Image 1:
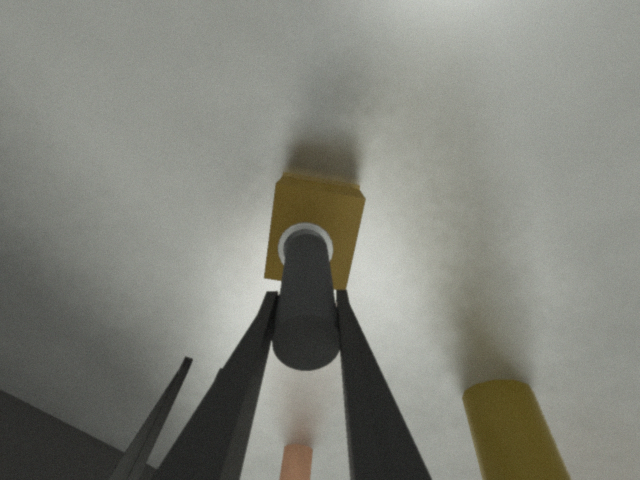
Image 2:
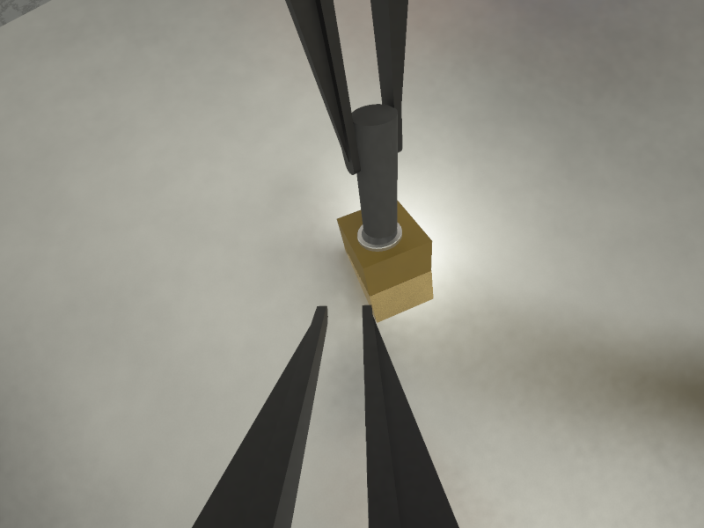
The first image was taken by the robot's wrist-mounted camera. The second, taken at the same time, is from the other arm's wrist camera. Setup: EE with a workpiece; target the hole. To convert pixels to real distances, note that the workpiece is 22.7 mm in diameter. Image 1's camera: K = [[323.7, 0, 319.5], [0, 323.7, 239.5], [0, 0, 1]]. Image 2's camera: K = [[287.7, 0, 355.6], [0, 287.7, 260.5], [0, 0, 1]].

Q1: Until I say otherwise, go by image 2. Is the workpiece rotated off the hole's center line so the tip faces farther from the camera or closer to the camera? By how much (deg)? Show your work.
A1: If it were straight, the workpiece would be seen about 48° from end-on
It's seen about 47° from end-on
Its back end leans 48 - 47 = 1° closer to the camera, so its tip points farther from the camera
Answer: 1 degree farther
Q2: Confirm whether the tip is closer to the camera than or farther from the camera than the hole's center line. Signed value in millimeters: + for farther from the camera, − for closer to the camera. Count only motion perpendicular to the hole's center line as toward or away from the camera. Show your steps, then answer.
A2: Image 2: tip at (380, 226), hole at (379, 232)
Image 1: tip at (307, 253), hole at (305, 250)
Let g be the gap along the axis, d the offset away from image 2's camera, and s the offset to the right in image 2
s ≈ 1.1 mm
In image 2 it looks 3.8 mm out along the axis: 0.73 g + 0.68 d = 3.8
In image 1 it looks 1.7 mm out along the axis: 0.35 g - 0.89 d + 0.31 s = 1.7
Solving: g = 4.9 mm, d = 0.4 mm
Answer: 0.4
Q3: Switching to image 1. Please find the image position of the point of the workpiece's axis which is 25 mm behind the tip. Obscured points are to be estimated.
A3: (307, 275)
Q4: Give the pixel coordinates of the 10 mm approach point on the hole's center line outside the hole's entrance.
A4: (304, 256)
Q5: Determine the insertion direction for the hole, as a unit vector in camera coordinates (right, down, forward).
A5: [0.01, -0.31, 0.95]
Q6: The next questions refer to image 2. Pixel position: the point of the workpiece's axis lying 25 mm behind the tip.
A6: (378, 195)
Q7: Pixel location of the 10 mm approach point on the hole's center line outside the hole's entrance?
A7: (377, 220)
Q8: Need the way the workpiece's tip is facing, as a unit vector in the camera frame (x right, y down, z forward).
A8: [0.11, 0.64, 0.76]
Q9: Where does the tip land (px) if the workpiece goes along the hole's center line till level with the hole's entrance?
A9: (380, 231)
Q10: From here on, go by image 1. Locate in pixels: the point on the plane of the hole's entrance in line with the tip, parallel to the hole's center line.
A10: (307, 250)
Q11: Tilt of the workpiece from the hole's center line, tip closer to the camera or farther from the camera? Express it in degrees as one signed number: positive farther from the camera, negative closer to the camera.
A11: -3
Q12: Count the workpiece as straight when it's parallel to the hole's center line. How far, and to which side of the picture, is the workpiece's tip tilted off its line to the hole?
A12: 3° to the left
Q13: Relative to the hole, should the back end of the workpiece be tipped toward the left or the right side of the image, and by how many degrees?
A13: Toward the left side, 3 degrees
